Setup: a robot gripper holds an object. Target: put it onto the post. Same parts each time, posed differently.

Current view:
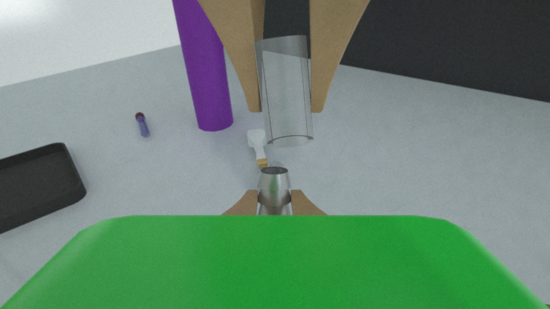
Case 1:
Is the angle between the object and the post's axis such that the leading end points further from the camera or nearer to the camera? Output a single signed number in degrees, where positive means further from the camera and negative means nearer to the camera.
+3
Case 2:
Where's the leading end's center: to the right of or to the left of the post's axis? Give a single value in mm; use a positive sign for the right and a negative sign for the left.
+6.6
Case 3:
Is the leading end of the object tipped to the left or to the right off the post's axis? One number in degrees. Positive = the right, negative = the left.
+7
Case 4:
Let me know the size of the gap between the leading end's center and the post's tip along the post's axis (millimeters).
12.0

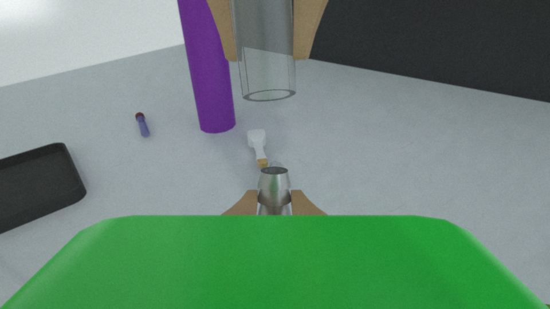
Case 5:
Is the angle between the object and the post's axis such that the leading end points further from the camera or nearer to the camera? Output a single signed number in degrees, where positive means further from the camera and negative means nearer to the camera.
+10
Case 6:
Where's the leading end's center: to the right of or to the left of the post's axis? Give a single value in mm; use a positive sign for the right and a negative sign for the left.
-1.8
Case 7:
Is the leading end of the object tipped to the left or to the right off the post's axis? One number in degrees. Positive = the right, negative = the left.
+5
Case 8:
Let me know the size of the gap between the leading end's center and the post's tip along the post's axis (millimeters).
31.6

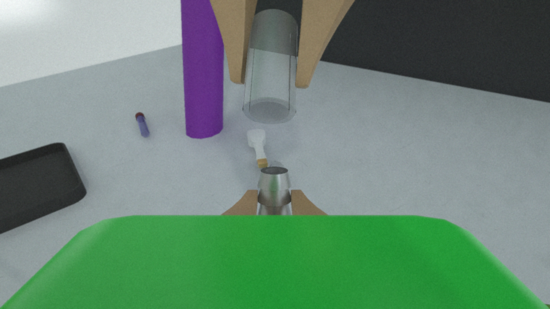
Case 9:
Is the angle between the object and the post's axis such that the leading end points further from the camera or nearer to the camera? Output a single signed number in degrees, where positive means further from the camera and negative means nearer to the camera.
-35
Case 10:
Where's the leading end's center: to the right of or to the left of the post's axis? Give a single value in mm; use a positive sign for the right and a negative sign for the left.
-2.0
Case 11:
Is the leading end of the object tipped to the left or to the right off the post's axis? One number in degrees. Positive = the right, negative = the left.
-3
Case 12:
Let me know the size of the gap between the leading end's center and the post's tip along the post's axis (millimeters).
25.1

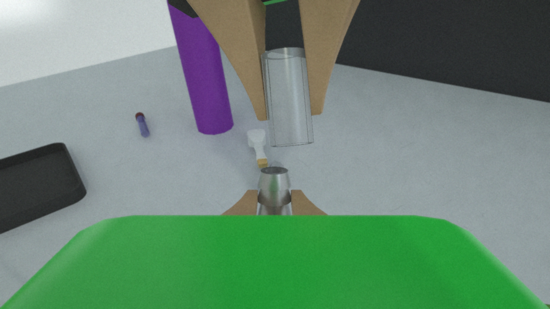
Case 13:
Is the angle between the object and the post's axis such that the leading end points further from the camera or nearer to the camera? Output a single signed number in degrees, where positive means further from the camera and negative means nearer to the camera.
-9
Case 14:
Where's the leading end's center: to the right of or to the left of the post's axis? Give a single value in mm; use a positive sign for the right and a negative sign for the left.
+7.7
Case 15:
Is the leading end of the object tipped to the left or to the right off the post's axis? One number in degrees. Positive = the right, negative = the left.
+6
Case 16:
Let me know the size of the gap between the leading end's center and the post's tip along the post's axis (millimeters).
8.5

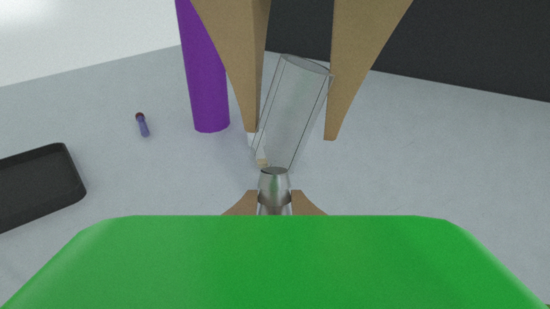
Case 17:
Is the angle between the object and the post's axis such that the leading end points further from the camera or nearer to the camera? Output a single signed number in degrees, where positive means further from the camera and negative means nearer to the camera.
+15
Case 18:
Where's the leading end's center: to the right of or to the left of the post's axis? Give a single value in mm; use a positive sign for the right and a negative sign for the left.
-0.8
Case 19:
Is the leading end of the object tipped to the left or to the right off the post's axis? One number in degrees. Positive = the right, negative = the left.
-18
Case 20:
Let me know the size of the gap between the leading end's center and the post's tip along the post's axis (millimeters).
5.0
